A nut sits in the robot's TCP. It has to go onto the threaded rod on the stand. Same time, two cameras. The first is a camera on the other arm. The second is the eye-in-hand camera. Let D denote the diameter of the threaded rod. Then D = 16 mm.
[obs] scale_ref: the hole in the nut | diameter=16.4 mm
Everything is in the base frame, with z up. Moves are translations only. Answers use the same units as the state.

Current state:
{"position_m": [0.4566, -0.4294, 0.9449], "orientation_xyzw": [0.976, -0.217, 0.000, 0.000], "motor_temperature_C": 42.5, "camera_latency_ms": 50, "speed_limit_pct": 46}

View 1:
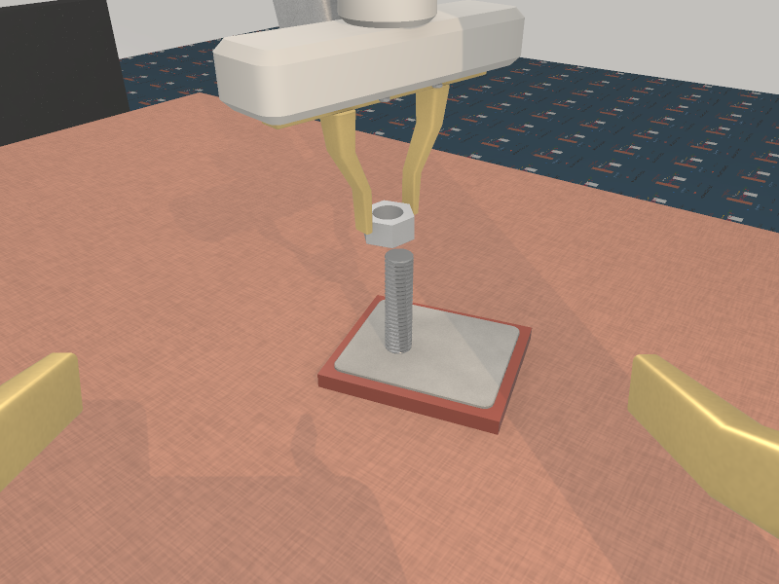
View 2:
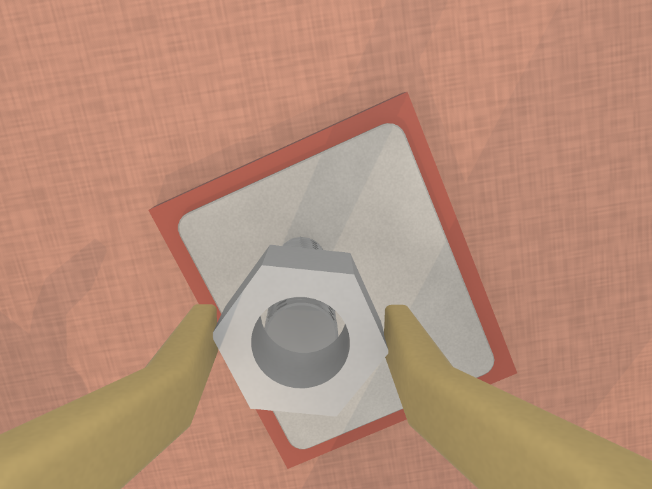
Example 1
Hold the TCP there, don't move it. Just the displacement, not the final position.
[0.0000, 0.0000, 0.0000]
